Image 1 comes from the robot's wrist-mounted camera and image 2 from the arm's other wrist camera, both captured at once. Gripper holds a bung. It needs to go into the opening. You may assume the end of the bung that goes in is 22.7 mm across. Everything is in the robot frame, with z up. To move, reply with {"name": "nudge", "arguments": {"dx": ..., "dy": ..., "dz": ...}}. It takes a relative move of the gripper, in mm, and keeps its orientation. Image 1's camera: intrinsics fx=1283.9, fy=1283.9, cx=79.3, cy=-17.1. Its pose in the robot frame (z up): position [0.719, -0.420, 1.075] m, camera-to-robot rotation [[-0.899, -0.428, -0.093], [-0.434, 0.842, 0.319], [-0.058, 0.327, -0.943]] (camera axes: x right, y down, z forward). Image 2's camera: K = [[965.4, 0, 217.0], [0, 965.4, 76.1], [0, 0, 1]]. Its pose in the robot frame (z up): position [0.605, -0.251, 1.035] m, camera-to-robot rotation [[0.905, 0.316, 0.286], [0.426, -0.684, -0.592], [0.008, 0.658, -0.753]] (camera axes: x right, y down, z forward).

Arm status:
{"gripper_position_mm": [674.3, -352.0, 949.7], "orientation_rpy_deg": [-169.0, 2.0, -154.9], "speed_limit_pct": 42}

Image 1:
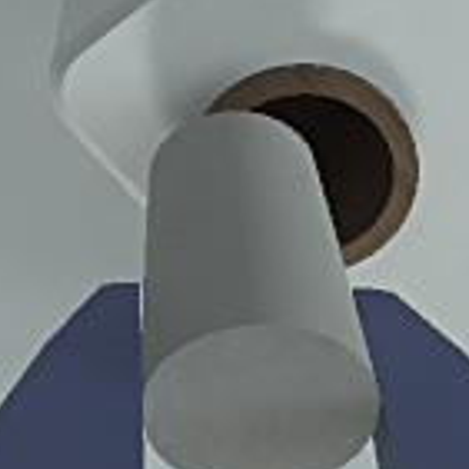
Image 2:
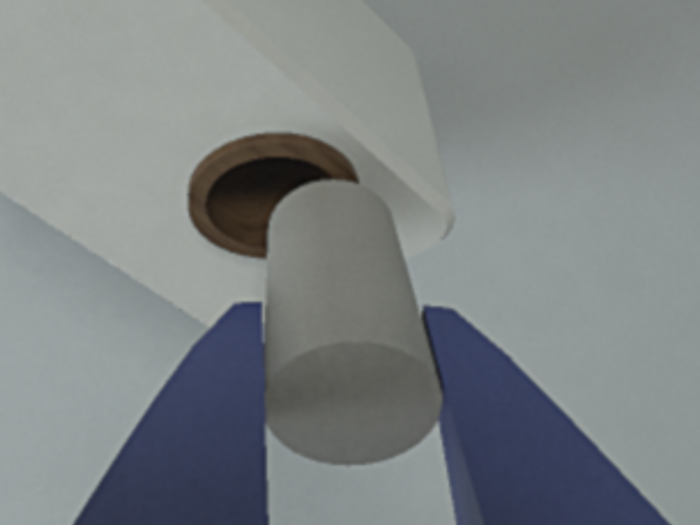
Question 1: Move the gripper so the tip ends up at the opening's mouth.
{"name": "nudge", "arguments": {"dx": -9.2, "dy": -2.5, "dz": -4.4}}
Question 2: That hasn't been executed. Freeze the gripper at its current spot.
{"name": "nudge", "arguments": {"dx": 0.0, "dy": 0.0, "dz": 0.0}}
